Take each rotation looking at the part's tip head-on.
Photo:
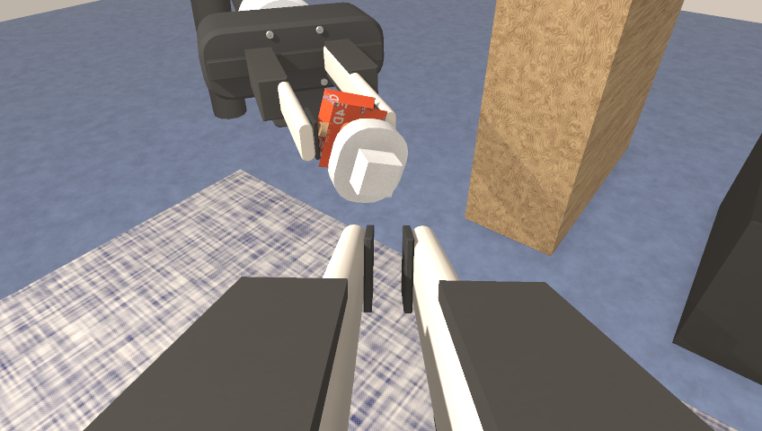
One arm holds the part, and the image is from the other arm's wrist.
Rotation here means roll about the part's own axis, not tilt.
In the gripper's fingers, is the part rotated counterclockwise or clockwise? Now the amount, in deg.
18° clockwise
